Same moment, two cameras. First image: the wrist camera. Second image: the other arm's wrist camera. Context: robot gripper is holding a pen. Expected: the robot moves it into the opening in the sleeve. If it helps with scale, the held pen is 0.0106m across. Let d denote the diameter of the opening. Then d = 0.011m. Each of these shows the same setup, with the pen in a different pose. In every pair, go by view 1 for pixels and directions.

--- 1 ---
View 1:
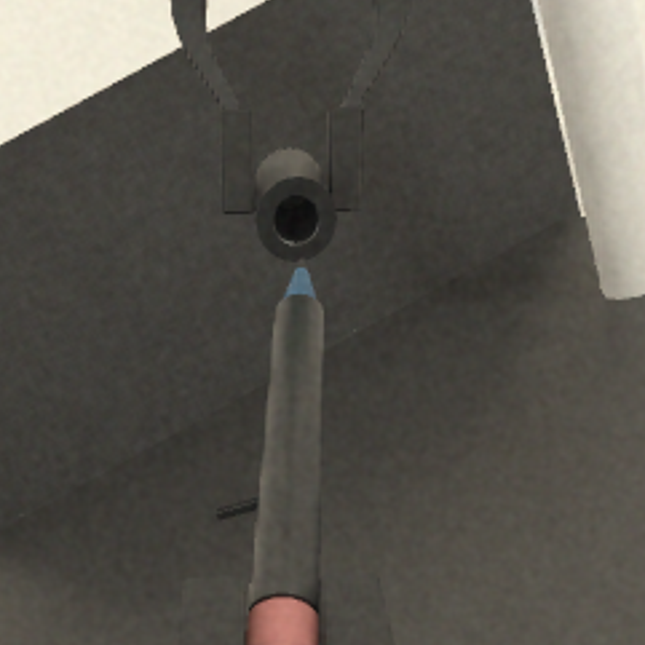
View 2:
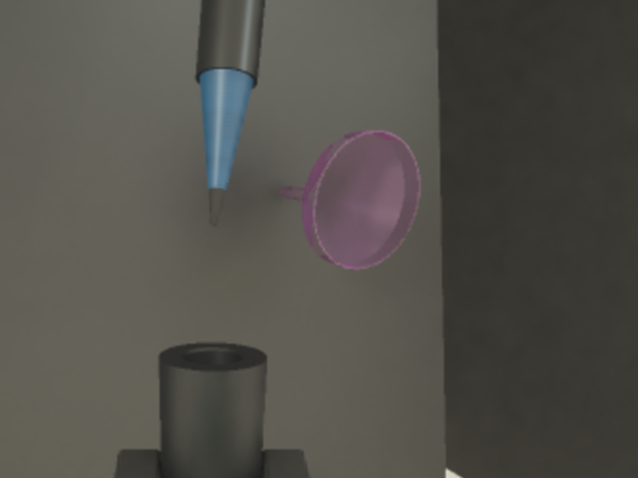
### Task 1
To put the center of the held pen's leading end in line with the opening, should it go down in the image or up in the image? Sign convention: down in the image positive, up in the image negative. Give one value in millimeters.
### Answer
-3.5
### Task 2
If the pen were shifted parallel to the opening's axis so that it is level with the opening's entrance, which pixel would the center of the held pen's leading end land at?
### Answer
[296, 235]

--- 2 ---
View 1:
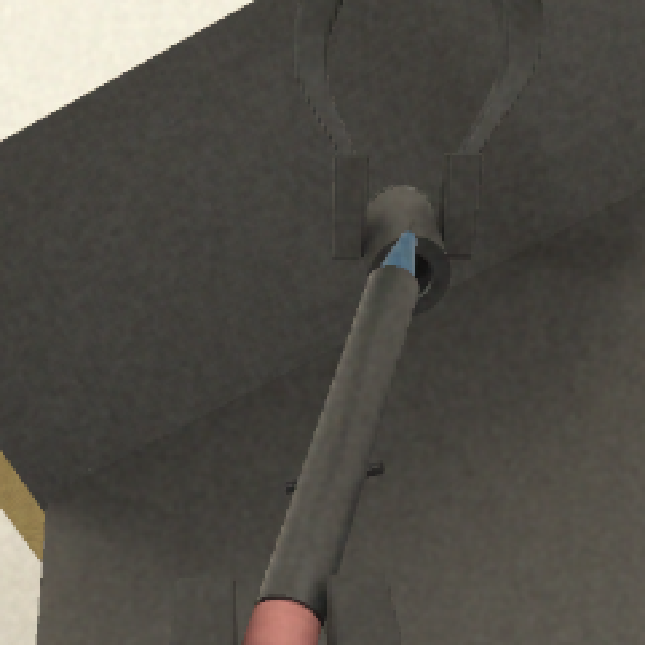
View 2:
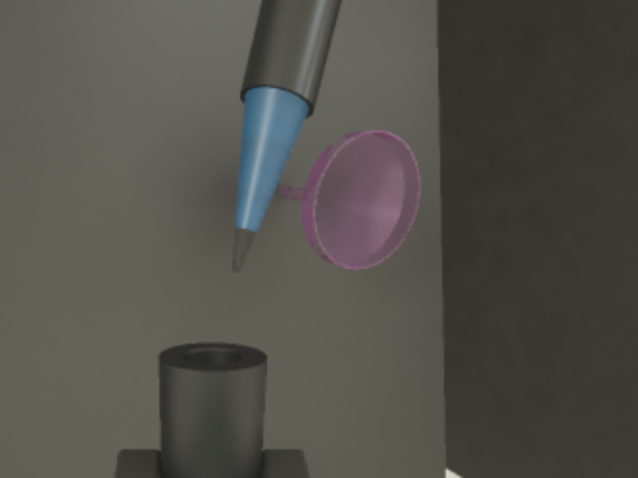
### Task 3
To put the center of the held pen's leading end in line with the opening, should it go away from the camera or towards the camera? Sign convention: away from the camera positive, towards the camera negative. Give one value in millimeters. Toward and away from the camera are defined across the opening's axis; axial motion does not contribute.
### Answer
18.5
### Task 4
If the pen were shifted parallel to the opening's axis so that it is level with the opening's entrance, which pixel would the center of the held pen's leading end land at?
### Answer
[406, 198]
